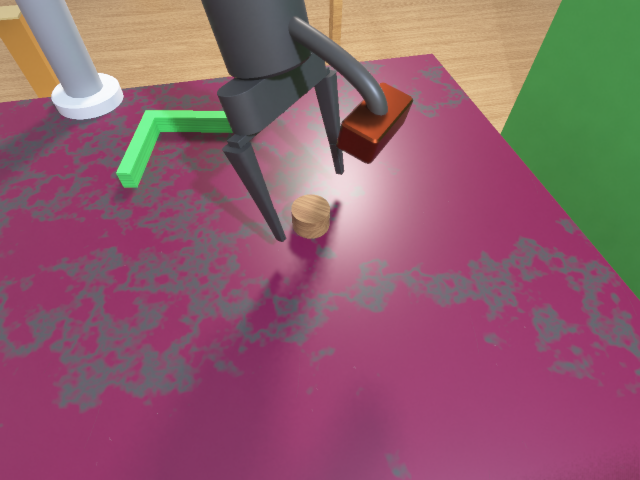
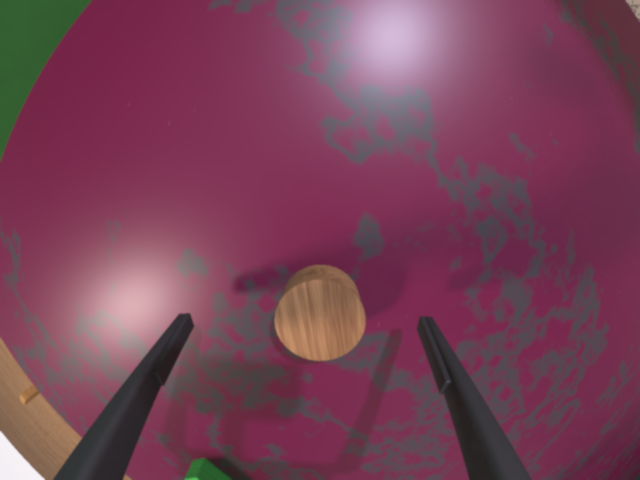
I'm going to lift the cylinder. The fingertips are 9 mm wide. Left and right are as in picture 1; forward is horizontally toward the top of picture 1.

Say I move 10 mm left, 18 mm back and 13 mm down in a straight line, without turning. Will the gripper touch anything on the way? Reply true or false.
false
